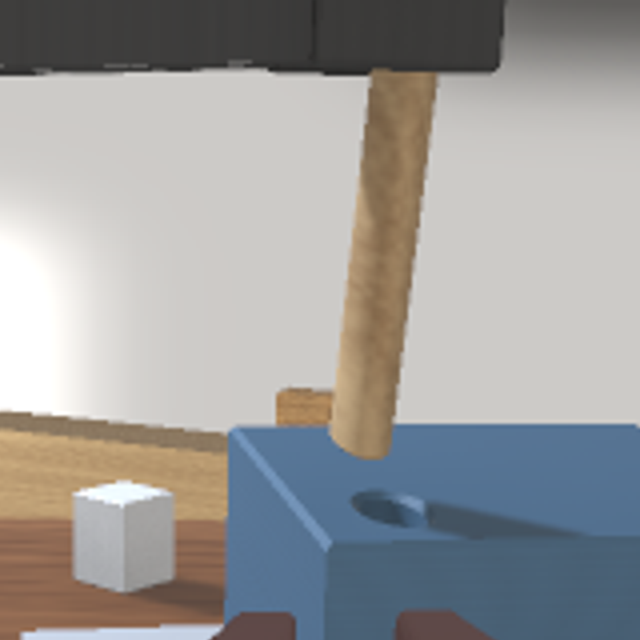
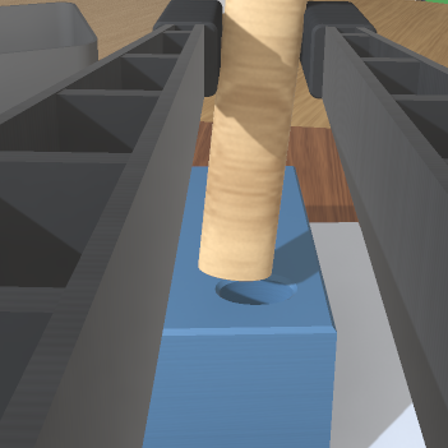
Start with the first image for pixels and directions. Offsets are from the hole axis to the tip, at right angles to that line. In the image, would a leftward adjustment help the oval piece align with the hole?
No
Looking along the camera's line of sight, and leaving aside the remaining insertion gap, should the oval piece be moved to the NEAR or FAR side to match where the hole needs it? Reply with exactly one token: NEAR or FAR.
NEAR
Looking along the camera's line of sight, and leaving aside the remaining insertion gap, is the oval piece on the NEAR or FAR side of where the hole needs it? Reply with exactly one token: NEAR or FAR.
FAR
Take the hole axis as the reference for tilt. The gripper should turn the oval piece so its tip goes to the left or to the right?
So the tip goes to the right.
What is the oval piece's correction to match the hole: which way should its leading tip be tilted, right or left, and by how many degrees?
Right, 4 degrees
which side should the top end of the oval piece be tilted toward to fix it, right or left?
left
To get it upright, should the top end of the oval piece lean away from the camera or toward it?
away
